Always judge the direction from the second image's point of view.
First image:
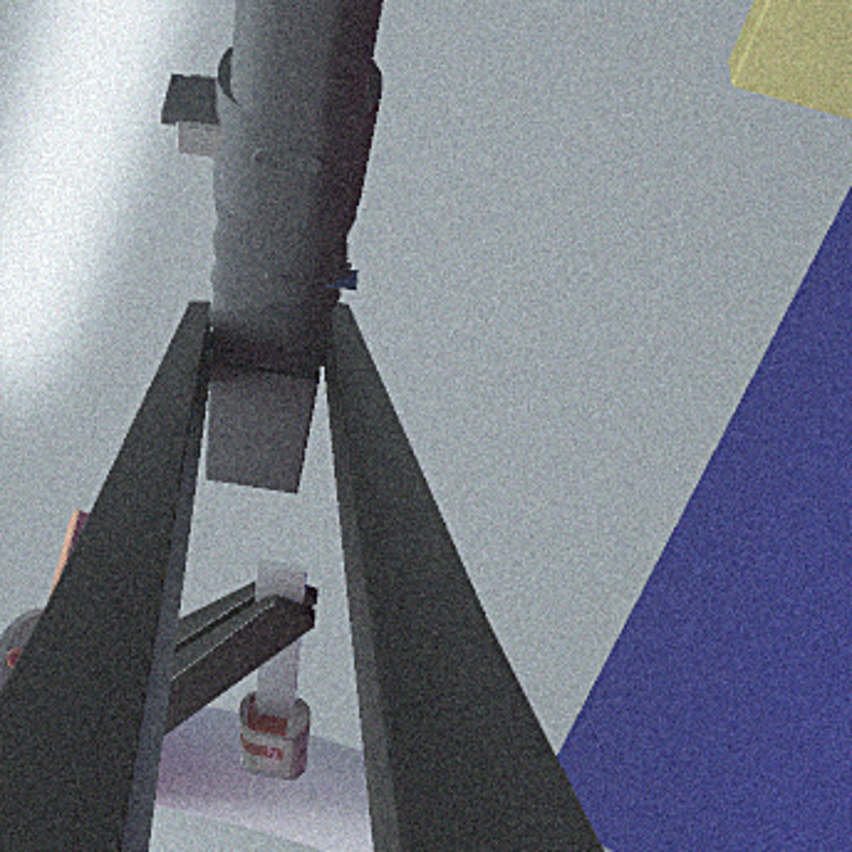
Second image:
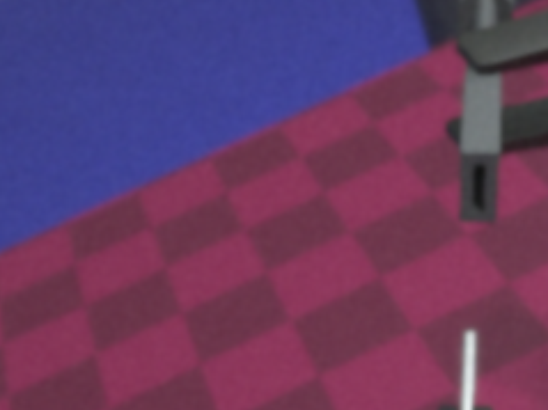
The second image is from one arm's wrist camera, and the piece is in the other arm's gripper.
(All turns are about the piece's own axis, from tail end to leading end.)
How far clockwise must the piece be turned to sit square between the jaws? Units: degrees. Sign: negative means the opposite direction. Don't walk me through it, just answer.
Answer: 7
